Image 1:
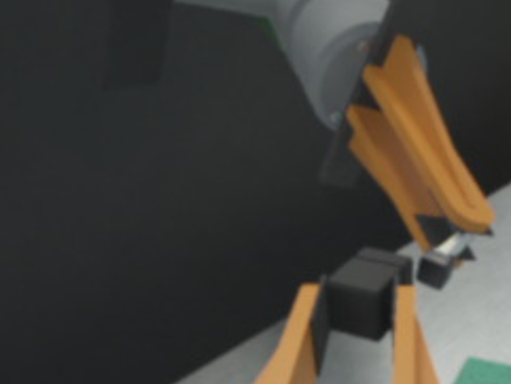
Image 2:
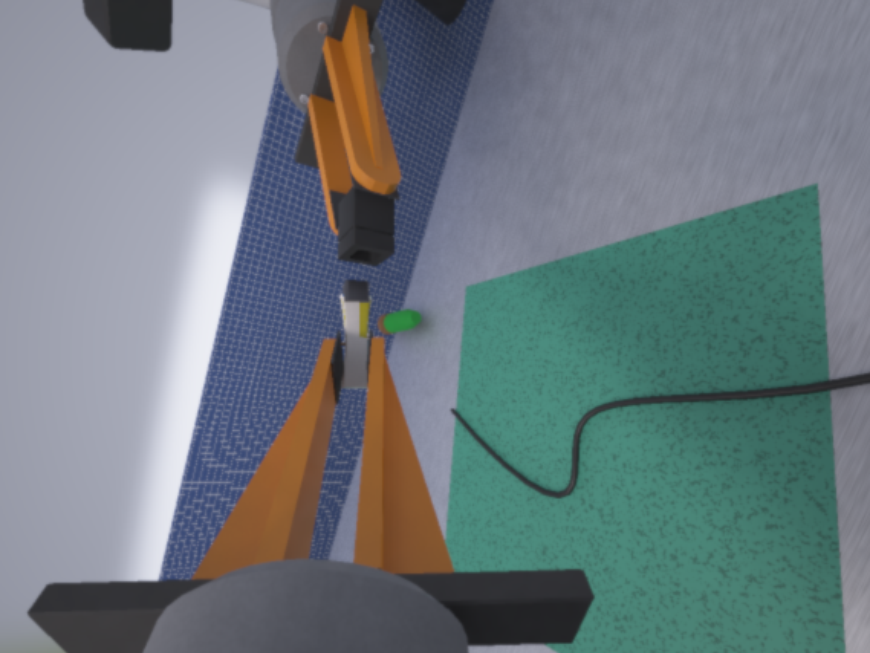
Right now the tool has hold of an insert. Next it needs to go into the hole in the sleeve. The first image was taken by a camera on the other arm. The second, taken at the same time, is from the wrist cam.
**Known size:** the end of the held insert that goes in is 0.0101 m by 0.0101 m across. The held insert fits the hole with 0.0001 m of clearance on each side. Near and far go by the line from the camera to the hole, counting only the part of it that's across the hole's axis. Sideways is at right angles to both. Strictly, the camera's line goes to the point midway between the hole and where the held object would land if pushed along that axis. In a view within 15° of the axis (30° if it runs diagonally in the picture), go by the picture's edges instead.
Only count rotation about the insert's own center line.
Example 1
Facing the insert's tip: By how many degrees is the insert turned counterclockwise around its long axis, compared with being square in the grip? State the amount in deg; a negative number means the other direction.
14.8
